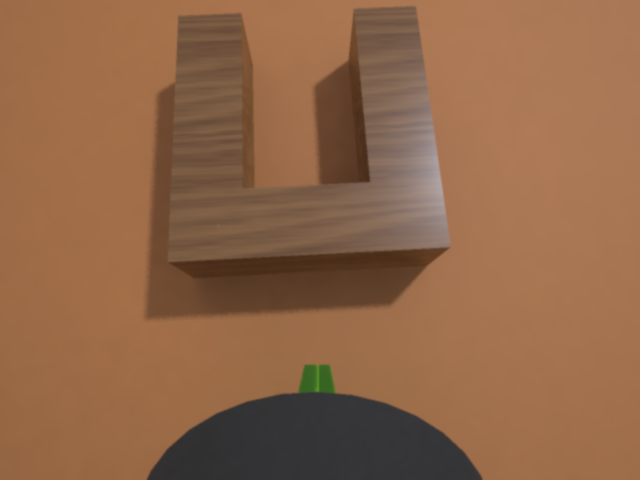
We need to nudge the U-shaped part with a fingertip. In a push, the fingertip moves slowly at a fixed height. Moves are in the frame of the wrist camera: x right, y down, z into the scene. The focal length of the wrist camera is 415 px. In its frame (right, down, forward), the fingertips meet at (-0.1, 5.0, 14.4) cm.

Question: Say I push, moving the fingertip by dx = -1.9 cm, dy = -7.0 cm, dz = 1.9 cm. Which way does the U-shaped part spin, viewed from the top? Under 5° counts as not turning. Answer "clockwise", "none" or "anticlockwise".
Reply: clockwise
